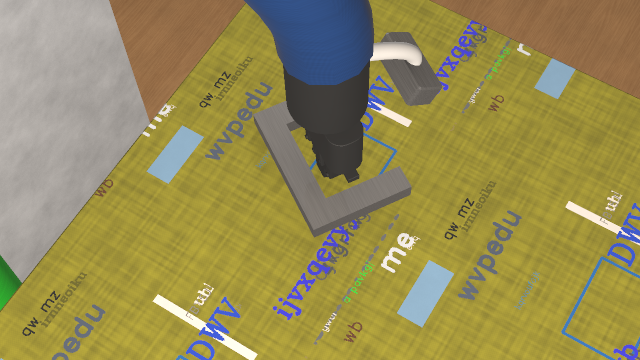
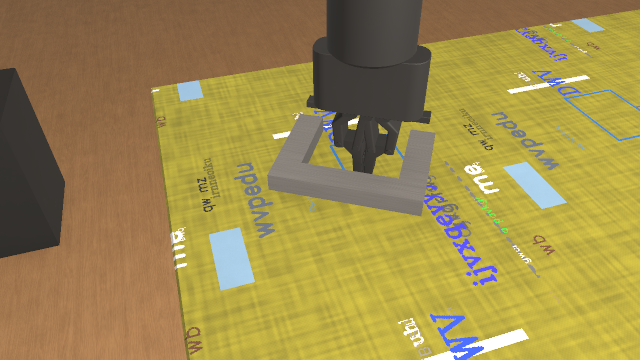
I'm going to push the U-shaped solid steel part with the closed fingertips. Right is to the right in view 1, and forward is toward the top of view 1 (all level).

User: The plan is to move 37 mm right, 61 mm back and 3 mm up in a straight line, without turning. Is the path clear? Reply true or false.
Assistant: false
